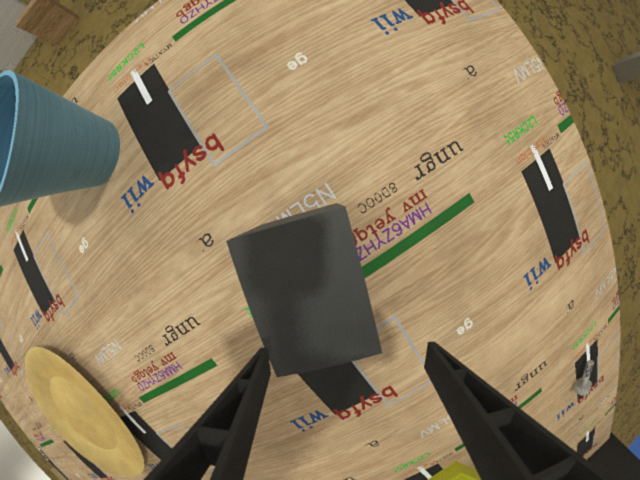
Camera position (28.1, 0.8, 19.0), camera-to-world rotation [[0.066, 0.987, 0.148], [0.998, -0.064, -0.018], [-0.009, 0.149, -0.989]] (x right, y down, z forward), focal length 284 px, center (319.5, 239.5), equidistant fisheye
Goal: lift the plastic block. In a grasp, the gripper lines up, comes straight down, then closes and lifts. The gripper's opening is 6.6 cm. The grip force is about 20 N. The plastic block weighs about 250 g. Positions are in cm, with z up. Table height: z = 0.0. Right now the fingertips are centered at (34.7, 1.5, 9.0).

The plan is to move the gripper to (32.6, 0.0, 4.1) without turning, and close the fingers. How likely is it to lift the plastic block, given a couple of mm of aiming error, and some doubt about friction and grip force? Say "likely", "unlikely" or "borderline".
likely
